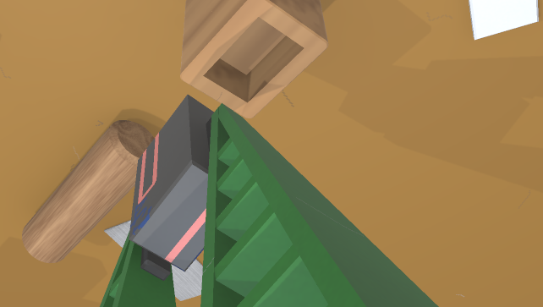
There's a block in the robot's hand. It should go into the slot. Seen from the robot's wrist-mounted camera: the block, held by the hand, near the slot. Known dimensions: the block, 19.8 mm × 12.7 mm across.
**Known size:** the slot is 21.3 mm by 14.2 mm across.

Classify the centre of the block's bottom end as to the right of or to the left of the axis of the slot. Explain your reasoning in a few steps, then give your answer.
Tip at (184, 141), slot at (252, 62)
Gap along the axis ≈ 19.0 mm
Pushed straight in, it lands at (188, 89)
Its miss has a component of 64.4 px to the left
Scale that way ≈ 4.05 px/mm
Offset = 64.4 / 4.05 = 15.9 mm
Answer: left
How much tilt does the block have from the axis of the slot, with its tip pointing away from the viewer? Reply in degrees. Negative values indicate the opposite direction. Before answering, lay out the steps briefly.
Tip at (184, 141)
30 mm back along its center line: (187, 203)
If it were straight, that would be at (178, 244)
The difference has a component of 34.1 px toward the viewer
At about 3.27 px/mm, that's 34.1 / 3.27 = 10.4 mm
Its tail end leans asin(10.4 / 30) = 20° that way, so its tip points away from the viewer
Answer: 20
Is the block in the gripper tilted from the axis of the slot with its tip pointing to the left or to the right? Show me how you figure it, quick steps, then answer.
Tip at (184, 141)
30 mm back along its center line: (187, 203)
If it were straight, that would be at (178, 244)
The difference has a component of 10.1 px to the right
At about 5.13 px/mm, that's 10.1 / 5.13 = 2.0 mm
Its tail end leans asin(2.0 / 30) = 4° that way, so its tip points to the left
Answer: left
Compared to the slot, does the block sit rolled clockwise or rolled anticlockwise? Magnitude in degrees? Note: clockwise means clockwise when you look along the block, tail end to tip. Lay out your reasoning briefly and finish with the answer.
Across its tip, its midline runs from (164, 128) to (205, 154)
Matched to the slot, that would run from (164, 128) to (205, 154)
So it's rolled about 0°
Answer: 0 degrees
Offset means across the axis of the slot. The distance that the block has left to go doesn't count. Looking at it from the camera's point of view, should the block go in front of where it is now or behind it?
front
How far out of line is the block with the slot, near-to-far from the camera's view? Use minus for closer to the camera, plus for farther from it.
+8.7 mm
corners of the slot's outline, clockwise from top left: (258, 16), (304, 48), (247, 102), (203, 75)
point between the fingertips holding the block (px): (187, 166)
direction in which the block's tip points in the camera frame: [-0.06, -0.43, 0.90]
